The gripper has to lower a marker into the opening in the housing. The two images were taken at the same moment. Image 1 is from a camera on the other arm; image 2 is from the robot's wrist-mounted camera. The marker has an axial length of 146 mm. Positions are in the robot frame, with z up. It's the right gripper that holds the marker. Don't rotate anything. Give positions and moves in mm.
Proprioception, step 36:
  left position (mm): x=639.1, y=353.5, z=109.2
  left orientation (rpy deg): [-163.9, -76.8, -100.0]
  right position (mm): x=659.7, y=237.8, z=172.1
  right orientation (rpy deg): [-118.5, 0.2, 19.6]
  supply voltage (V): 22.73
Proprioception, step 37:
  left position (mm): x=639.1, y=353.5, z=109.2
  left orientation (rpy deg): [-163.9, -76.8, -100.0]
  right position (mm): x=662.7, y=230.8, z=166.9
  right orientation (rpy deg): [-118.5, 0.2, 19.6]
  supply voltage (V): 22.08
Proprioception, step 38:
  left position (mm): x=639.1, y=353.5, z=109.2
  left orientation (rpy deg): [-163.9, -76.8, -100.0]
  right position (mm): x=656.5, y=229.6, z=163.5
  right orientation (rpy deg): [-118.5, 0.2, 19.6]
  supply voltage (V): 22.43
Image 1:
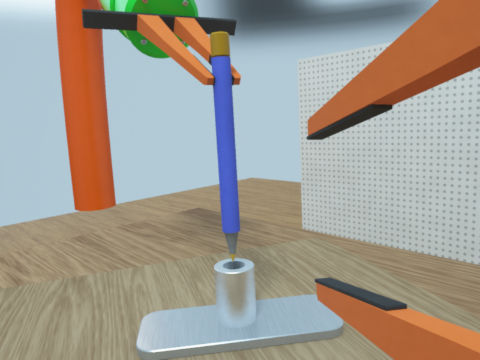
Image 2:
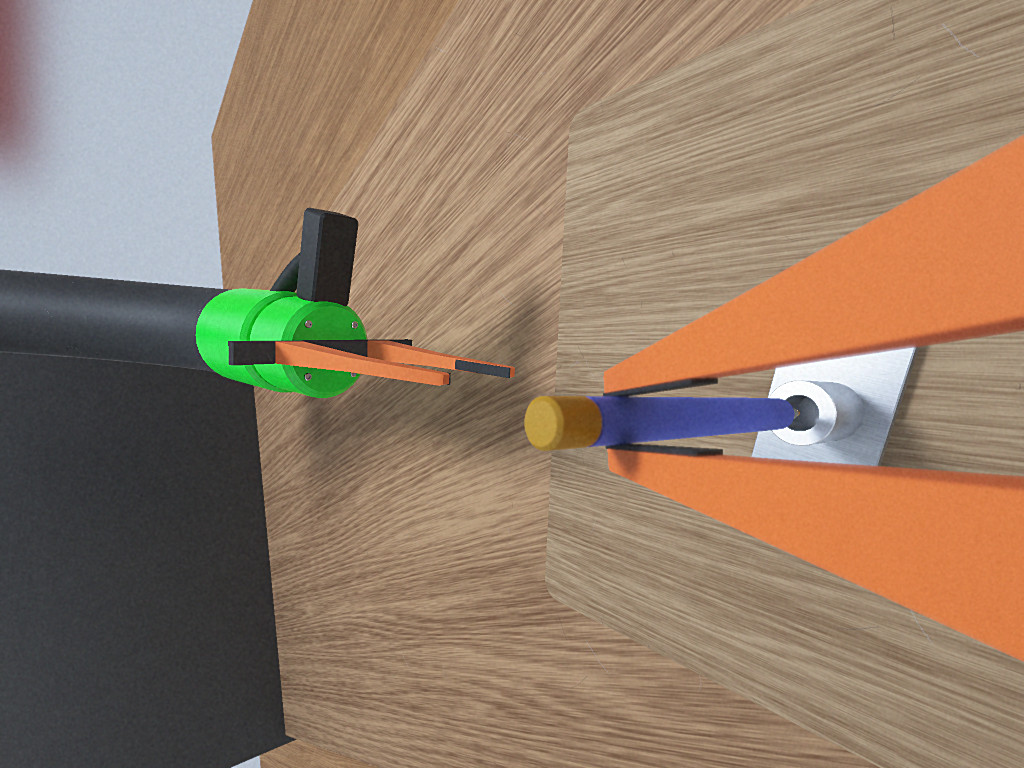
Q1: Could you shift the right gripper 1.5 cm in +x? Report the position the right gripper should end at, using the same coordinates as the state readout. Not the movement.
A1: x=671.5, y=229.6, z=163.5
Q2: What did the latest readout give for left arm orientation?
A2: [-163.9, -76.8, -100.0]
